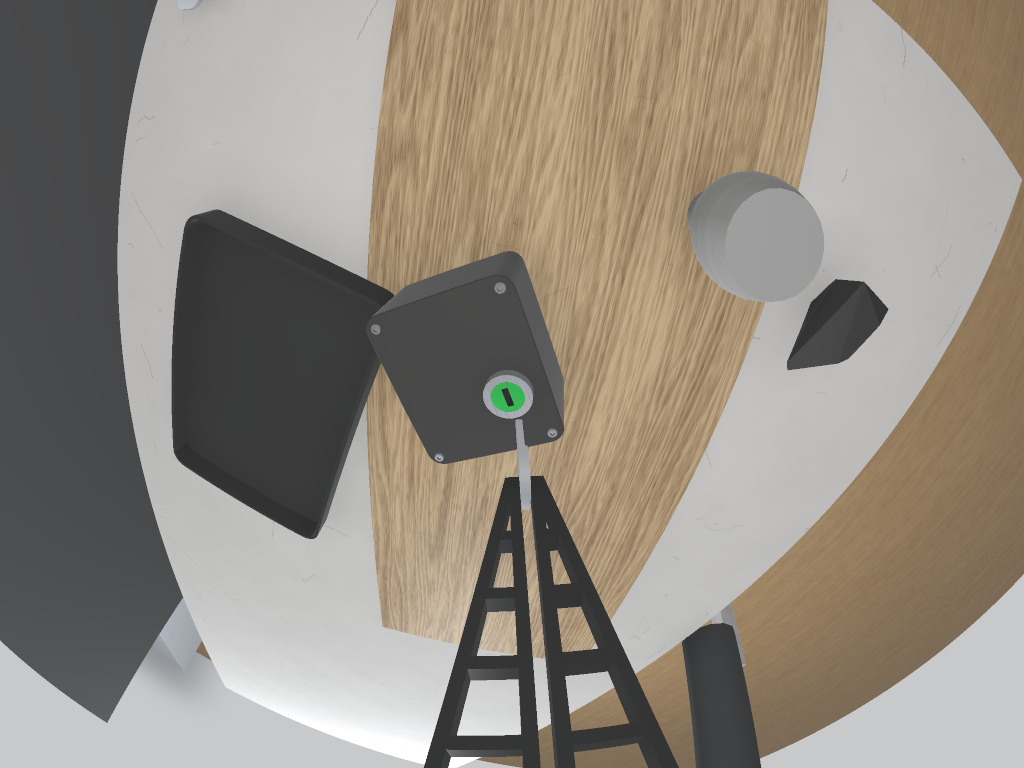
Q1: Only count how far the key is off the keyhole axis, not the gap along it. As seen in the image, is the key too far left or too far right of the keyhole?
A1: Too far right
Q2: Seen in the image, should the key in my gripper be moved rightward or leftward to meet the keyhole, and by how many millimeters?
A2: Leftward, 6.2 mm
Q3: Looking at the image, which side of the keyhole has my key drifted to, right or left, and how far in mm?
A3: Right, 6.2 mm
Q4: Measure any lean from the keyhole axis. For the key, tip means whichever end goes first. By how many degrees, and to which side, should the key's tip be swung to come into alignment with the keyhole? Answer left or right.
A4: 8 degrees, right
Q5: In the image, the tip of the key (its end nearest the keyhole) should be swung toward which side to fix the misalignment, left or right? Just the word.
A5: right
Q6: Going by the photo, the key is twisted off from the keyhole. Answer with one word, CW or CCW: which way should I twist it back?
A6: CCW
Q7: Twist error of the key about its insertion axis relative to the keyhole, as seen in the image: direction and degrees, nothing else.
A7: clockwise 18°
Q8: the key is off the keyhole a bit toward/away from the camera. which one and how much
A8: away, 4.0 mm
